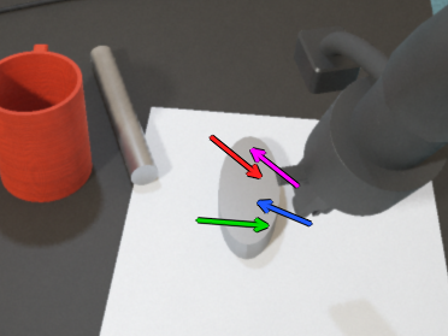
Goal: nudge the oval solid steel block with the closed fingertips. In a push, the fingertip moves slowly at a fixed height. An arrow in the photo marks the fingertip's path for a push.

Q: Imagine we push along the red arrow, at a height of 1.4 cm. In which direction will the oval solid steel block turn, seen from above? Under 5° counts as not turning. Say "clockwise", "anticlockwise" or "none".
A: clockwise
